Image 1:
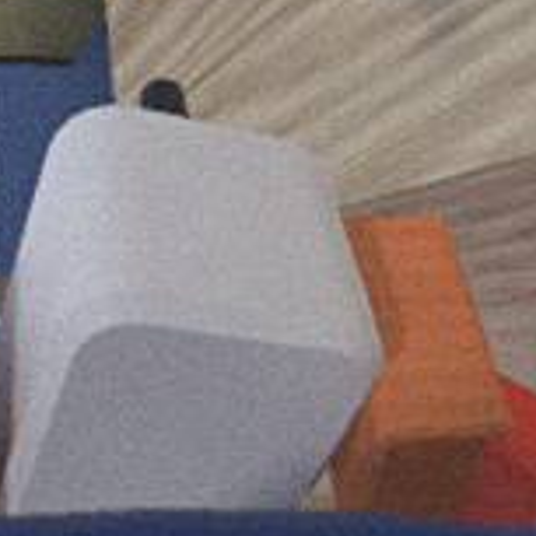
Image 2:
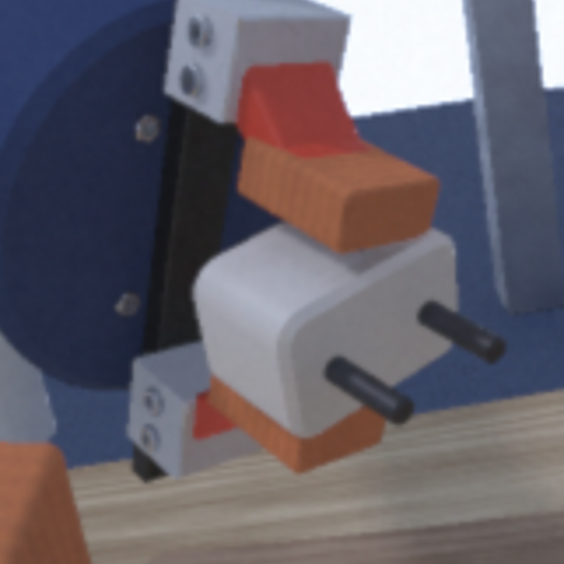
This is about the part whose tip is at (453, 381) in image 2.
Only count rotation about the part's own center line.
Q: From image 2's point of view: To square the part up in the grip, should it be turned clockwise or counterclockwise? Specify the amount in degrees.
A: clockwise, 17 degrees

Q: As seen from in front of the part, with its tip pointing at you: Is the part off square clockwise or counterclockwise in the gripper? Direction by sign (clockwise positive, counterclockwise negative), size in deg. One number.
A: -17

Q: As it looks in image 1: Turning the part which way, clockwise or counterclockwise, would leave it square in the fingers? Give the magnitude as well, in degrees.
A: counterclockwise, 17 degrees

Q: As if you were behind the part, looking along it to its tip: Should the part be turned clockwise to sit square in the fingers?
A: no
